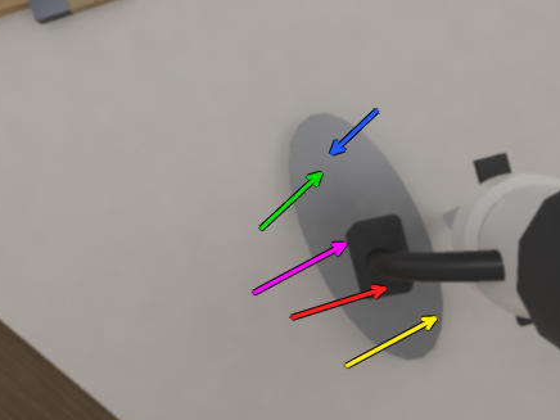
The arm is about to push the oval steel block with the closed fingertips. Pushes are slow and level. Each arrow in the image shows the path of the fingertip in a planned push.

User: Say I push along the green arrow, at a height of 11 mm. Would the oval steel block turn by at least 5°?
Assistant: Yes.
